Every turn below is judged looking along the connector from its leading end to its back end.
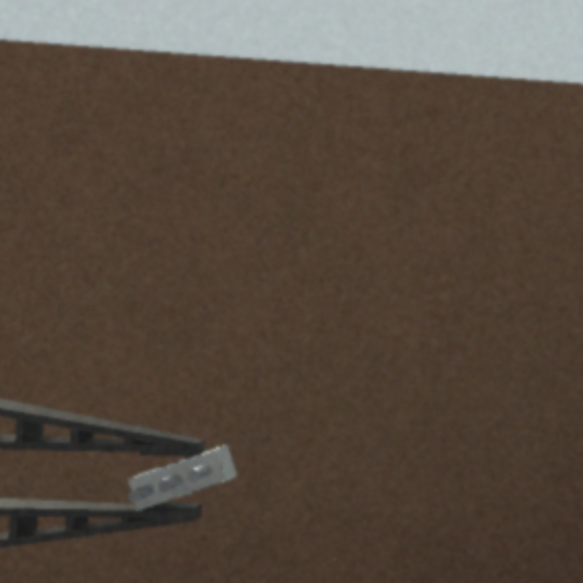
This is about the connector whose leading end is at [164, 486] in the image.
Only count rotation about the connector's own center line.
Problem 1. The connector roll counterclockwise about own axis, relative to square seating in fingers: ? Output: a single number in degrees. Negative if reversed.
20
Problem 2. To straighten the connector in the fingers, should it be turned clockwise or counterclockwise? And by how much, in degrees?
20 degrees clockwise
